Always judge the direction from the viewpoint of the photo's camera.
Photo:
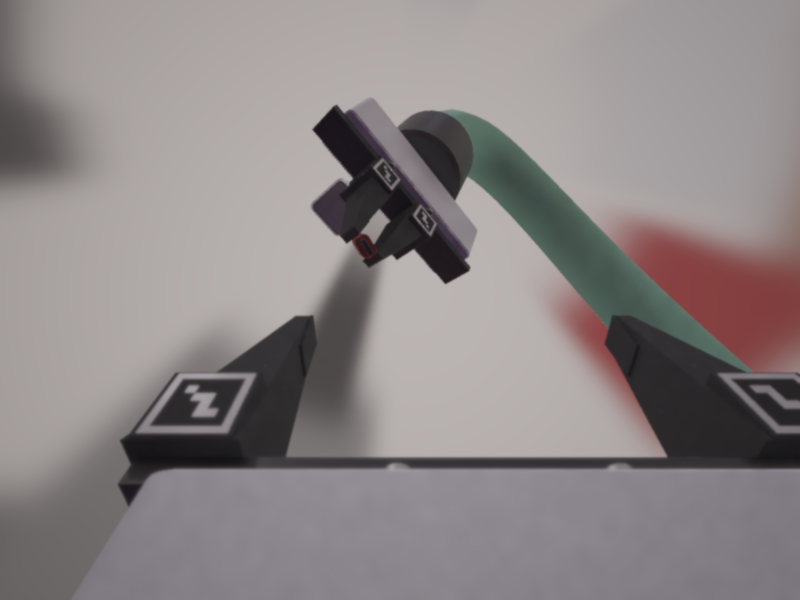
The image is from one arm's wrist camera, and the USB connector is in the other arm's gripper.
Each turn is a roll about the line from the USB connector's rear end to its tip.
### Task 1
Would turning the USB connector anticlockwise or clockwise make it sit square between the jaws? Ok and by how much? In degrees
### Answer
anticlockwise, 10°
